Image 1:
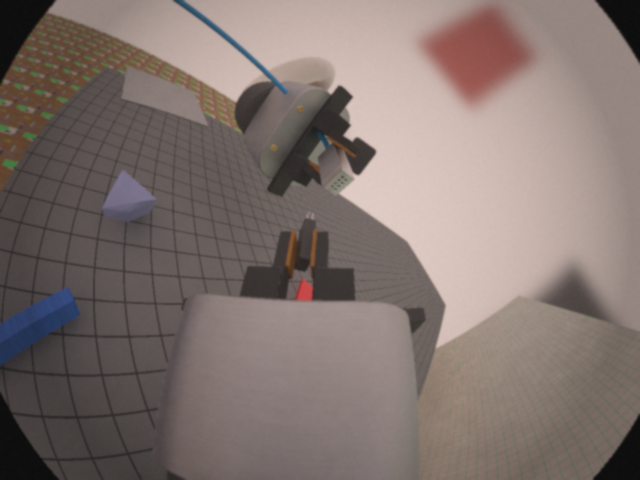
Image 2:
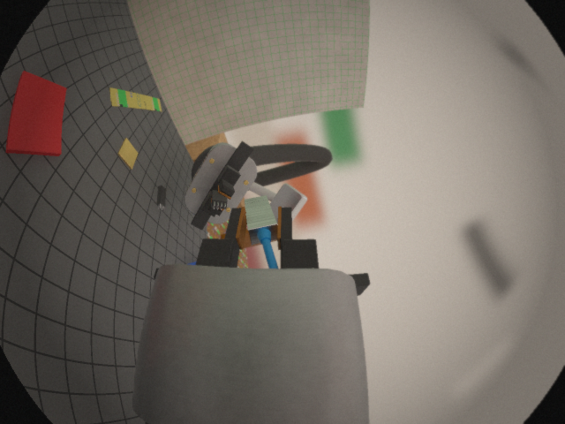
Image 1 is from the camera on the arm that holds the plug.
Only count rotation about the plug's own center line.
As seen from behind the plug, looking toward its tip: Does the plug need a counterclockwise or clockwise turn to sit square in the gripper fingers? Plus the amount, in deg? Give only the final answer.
counterclockwise, 23 deg
